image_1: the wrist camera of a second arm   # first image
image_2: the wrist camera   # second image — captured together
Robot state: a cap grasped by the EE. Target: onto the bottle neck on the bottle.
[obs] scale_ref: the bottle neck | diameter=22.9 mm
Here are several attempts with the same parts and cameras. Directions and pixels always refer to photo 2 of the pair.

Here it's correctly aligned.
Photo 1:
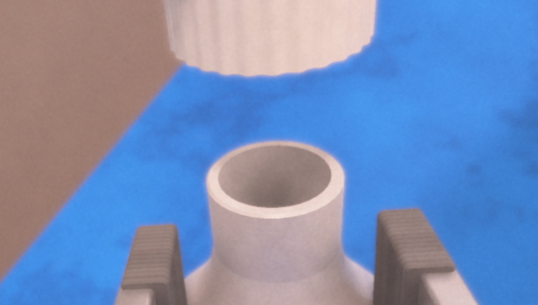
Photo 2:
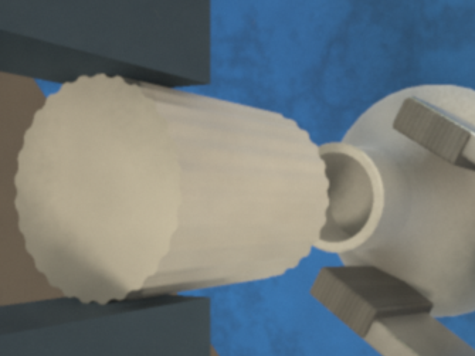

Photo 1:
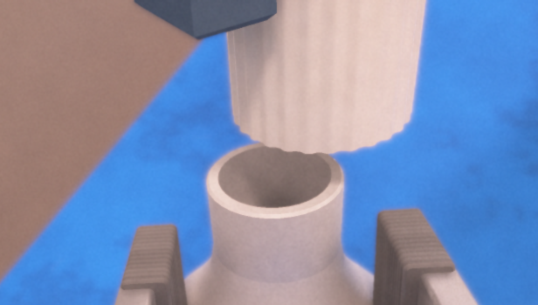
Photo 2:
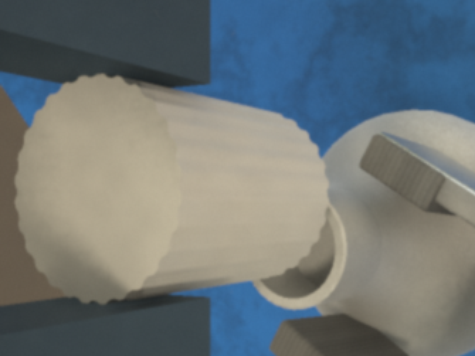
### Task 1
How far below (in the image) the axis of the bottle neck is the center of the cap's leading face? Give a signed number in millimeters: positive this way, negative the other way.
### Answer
-9.6
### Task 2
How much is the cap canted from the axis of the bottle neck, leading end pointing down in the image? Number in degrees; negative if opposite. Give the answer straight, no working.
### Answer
0
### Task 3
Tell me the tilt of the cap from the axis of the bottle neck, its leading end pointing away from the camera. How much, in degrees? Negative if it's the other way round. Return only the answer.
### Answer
0
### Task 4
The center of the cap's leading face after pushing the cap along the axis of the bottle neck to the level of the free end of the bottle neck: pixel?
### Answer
(289, 195)
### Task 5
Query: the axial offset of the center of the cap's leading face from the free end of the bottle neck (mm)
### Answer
8.9 mm

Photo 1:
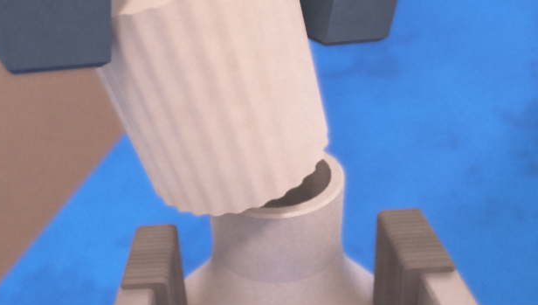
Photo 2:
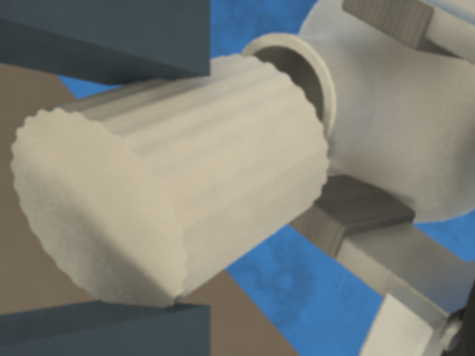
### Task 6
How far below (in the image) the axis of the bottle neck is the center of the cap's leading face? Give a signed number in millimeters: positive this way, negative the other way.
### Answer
+6.2
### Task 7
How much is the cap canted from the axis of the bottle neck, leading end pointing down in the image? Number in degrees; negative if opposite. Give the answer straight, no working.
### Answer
-13
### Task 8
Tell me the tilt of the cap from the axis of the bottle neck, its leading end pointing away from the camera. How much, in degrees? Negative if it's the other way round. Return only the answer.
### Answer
-2
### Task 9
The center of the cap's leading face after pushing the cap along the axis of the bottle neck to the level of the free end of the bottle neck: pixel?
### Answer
(279, 136)
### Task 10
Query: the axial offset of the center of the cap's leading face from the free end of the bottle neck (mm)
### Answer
6.3 mm

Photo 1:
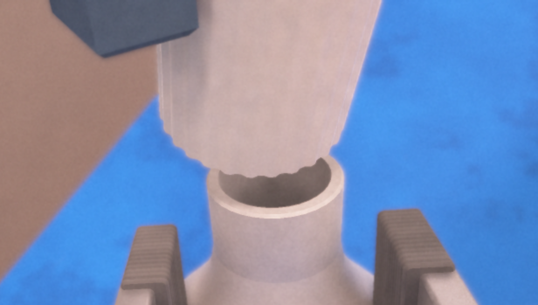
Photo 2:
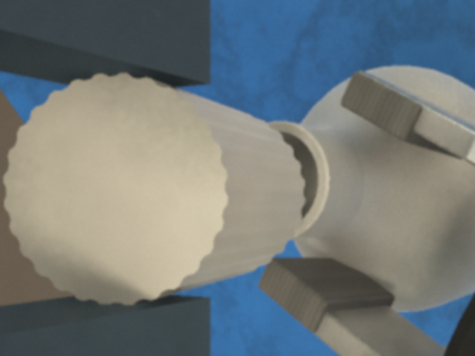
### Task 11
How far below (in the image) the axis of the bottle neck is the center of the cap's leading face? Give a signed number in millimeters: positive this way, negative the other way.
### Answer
+2.9
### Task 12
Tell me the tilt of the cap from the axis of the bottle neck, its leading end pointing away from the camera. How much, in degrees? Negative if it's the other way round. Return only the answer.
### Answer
+17
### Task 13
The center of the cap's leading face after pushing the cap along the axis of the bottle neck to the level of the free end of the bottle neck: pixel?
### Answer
(270, 195)
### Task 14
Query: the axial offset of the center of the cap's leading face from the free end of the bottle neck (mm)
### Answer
12.6 mm
